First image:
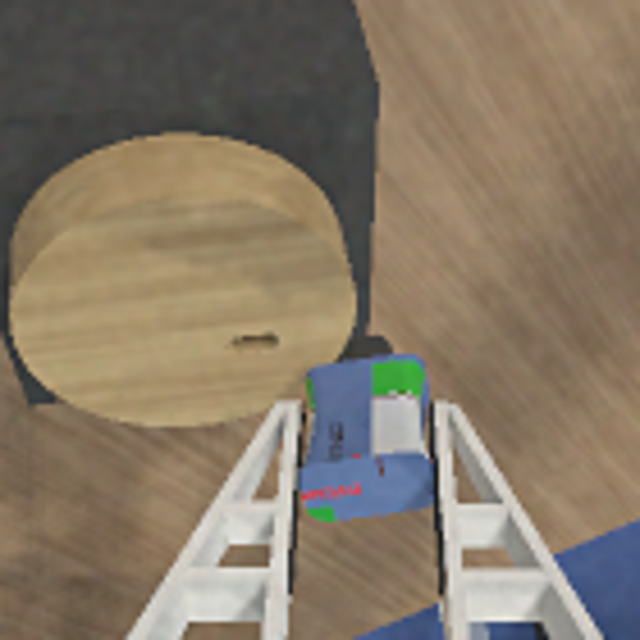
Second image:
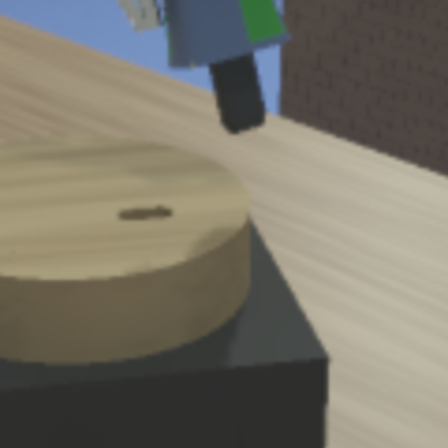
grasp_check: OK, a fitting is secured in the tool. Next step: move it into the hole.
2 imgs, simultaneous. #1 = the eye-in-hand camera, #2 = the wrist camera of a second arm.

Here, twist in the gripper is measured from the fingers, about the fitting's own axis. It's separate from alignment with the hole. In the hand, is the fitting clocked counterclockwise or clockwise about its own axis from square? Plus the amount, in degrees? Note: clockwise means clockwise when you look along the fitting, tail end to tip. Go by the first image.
Hard to tell from this view: probably between 8.0° clockwise and 29.0° counterclockwise. A closer look or another angle would help.

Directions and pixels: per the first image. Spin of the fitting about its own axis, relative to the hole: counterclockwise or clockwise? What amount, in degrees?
Hard to tell from this view: probably between 12.0° clockwise and 24.0° counterclockwise. I'd look again from closer, or from another side.

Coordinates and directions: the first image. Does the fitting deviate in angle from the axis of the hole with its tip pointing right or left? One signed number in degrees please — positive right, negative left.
8.9

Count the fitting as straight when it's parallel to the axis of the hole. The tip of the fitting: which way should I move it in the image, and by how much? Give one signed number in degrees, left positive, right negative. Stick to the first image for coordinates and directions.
8.9°

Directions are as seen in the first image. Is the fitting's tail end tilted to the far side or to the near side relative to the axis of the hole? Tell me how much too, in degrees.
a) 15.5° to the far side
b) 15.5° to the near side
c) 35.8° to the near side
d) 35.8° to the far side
b

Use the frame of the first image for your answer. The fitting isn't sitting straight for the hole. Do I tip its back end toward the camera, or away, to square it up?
Away

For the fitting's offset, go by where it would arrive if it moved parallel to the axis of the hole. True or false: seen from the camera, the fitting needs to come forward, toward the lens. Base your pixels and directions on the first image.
False

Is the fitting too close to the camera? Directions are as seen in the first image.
Yes.
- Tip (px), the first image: (368, 342)
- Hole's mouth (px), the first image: (253, 344)
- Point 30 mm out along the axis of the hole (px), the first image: (274, 475)
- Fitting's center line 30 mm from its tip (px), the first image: (367, 452)
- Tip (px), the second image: (246, 129)
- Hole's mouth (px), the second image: (145, 213)
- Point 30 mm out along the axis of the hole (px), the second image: (142, 43)
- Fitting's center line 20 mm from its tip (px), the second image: (221, 15)
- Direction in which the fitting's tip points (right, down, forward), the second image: [0.22, 0.92, 0.33]
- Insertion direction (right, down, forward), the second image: [-0.02, 0.85, 0.52]
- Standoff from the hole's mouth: 1.0 cm
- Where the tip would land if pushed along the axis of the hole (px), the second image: (245, 184)
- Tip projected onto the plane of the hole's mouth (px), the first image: (358, 300)
